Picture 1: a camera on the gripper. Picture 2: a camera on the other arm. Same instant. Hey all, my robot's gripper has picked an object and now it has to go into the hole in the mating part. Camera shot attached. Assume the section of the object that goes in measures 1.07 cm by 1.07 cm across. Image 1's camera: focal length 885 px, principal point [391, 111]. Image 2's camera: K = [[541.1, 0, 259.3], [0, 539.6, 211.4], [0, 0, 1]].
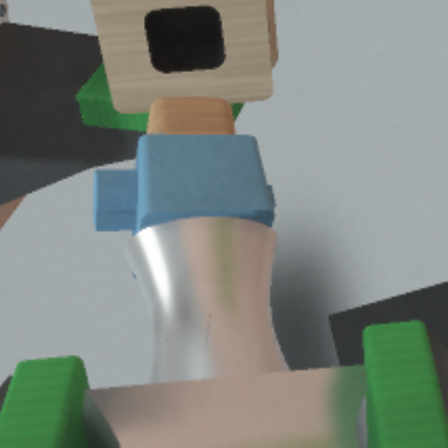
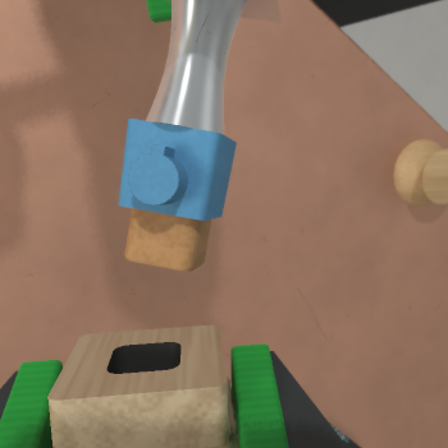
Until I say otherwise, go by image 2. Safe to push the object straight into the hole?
No. Swing the object's tail end 12 degrees left and 3 degrees towards the camera, pivoting on its leading end. Roll it 14 degrees counterclockwise, as seen from its tail end. Move the object 4 mm left. Then push it straight in.
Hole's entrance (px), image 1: [185, 40]
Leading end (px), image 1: [187, 123]
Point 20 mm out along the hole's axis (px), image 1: [184, 120]
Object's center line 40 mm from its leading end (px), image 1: [222, 397]
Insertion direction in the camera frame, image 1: [-0.18, -0.58, 0.79]
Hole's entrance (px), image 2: [145, 356]
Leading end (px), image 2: [165, 261]
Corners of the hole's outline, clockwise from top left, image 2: [114, 345], [181, 341], [180, 369], [104, 375]
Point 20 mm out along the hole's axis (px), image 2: [137, 232]
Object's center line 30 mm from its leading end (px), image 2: [196, 68]
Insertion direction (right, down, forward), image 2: [0.03, 0.99, 0.15]
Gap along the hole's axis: 15 mm
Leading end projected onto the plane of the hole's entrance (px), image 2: [170, 355]
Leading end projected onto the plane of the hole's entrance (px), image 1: [188, 62]

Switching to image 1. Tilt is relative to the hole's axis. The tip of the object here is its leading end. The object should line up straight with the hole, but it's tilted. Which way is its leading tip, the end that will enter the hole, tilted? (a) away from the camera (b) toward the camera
b

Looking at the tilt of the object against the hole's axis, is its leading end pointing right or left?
Left
